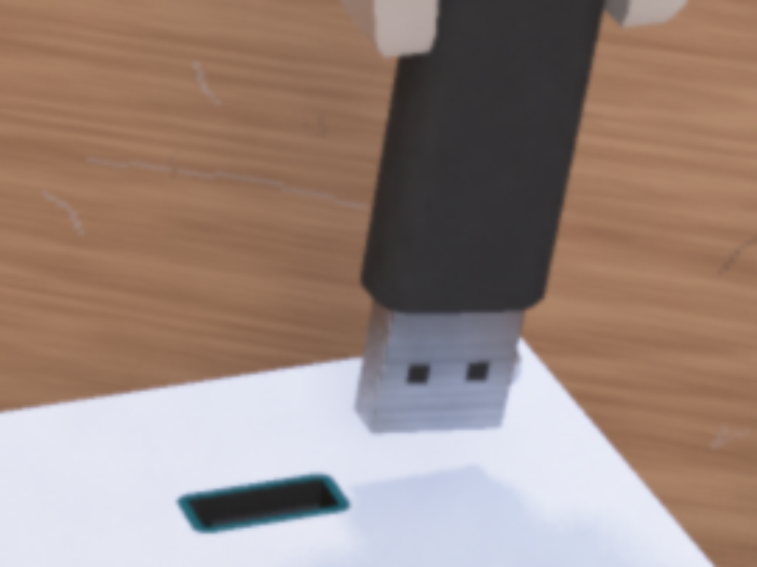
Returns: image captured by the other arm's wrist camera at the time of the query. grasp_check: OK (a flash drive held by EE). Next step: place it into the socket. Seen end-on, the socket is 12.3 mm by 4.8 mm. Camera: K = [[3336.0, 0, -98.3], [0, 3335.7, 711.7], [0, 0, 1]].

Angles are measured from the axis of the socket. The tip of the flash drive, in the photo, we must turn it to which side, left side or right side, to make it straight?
right
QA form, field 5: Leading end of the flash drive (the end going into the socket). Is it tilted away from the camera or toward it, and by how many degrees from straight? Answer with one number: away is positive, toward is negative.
-3°
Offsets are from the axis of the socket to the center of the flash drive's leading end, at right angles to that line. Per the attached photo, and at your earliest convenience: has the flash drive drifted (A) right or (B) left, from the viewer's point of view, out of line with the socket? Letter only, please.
A
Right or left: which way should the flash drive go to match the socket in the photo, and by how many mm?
Left, 13.4 mm
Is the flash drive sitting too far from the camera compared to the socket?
Yes
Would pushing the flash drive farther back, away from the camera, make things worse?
Yes
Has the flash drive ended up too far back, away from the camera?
Yes
